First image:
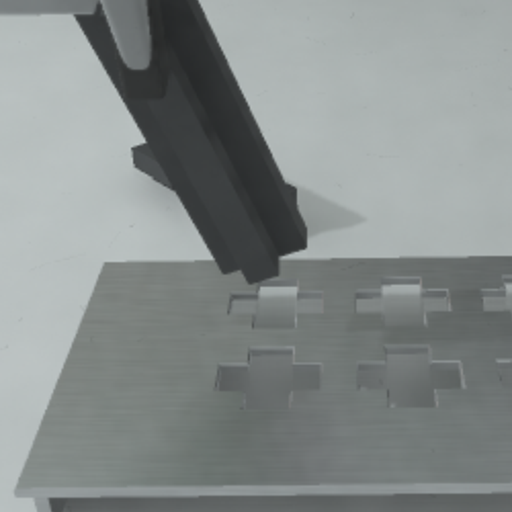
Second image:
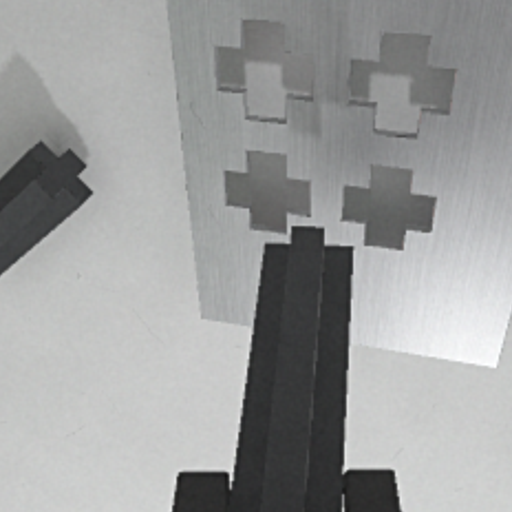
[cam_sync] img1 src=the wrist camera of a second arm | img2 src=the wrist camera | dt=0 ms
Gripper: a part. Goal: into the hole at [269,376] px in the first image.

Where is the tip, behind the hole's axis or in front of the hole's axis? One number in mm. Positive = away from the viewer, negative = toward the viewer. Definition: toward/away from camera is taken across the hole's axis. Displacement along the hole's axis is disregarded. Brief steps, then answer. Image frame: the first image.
The first image: tip at (266, 253), hole at (269, 376)
The second image: tip at (309, 252), hole at (387, 209)
Let g be the gap along the axis, d the offset away from the first image's camera, and s the offset to the right in the first image
s ≈ 1.3 mm
In the first image it looks 27.9 mm out along the axis: 0.81 g + 0.58 d = 27.9
In the second image it looks -15.2 mm across the axis (right is positive): -0.98 d - 0.21 s = -15.2
Solving: g = 23.5 mm, d = 15.2 mm
Answer: +15.2

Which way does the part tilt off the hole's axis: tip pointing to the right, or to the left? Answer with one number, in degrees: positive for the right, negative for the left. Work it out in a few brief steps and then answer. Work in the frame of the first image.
Tip at (266, 253)
30 mm back along its center line: (208, 143)
If it were straight, that would be at (257, 125)
The difference has a component of 50.0 px to the left
At about 4.85 px/mm, that's 50.0 / 4.85 = 10.3 mm
Its rear end leans asin(10.3 / 30) = 20° that way, so its tip points to the right
Answer: +20

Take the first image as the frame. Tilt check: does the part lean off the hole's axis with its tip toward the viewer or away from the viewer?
away

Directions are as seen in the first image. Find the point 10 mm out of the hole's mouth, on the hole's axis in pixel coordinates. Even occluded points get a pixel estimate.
(266, 340)

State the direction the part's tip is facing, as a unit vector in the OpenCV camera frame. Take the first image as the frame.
[0.35, 0.66, 0.66]

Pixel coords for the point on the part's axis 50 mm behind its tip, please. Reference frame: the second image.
(290, 462)

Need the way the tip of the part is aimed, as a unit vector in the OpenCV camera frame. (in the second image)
[0.07, -0.84, 0.53]

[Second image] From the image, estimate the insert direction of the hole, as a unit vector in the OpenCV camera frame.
[0.22, -0.60, 0.77]

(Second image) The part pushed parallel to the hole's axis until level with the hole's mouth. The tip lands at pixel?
(329, 202)

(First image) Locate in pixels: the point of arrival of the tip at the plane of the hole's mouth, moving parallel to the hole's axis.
(272, 339)

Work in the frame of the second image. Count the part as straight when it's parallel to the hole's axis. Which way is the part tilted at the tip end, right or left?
Left

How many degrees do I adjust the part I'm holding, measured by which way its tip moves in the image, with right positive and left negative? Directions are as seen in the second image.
12°
